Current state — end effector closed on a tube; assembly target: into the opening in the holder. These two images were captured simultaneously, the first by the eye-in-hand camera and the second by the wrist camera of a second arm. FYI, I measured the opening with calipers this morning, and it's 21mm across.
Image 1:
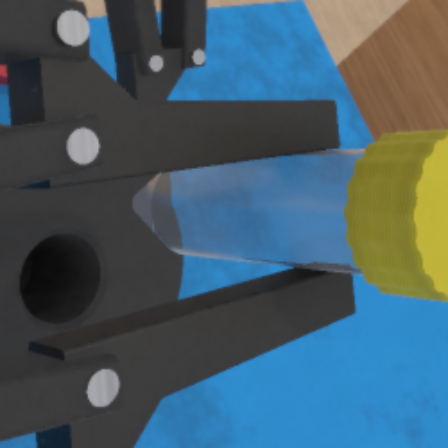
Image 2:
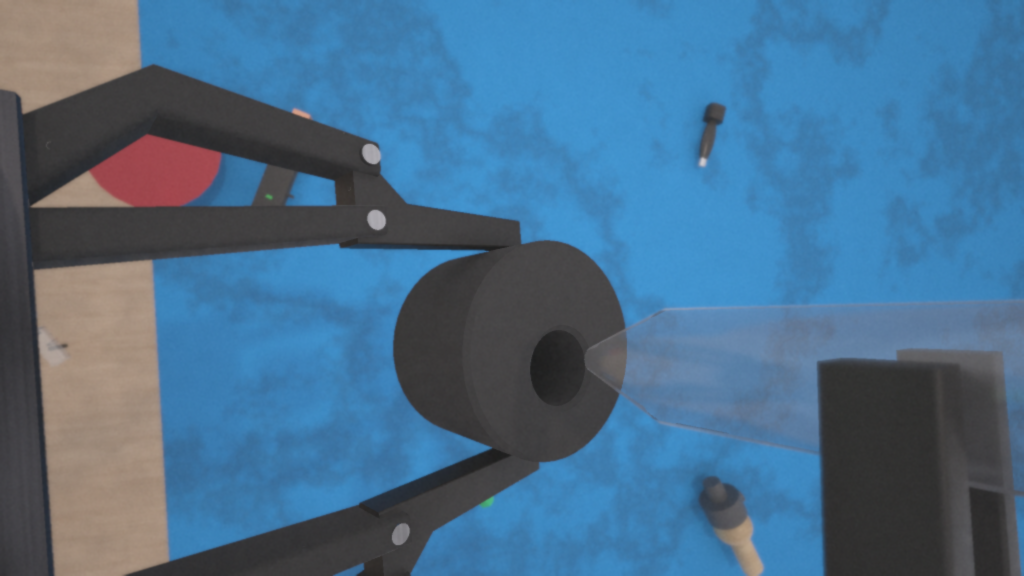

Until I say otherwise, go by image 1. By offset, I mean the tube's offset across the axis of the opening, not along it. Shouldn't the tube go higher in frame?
No

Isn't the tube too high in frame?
Yes

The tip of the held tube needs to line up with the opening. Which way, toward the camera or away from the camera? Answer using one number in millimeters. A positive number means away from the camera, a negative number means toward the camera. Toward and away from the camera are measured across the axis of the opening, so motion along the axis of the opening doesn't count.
-1

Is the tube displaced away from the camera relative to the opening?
Yes

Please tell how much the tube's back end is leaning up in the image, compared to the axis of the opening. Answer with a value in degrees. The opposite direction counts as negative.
-1
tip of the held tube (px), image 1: [142, 202]
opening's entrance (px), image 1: [64, 278]
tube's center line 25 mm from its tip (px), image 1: [214, 205]
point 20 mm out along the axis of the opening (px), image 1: [110, 285]
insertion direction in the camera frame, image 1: [-0.71, 0.09, 0.70]
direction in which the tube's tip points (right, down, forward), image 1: [-0.71, 0.08, 0.70]
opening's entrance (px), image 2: [562, 368]
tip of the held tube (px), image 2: [592, 359]
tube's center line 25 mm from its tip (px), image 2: [707, 368]
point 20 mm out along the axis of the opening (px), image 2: [619, 374]
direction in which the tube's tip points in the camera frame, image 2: [-0.62, 0.06, 0.78]
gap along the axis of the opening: 27 mm
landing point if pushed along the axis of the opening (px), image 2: [512, 352]
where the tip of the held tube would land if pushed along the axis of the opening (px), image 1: [78, 201]
